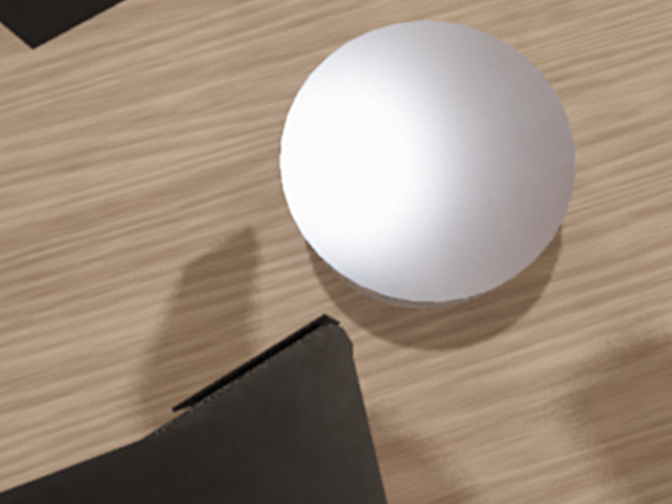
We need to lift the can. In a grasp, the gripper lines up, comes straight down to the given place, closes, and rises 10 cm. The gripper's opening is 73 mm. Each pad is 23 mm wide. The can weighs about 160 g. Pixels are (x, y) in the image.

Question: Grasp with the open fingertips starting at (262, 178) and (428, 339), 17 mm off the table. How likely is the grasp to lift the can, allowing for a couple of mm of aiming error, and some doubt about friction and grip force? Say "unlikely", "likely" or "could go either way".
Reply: unlikely
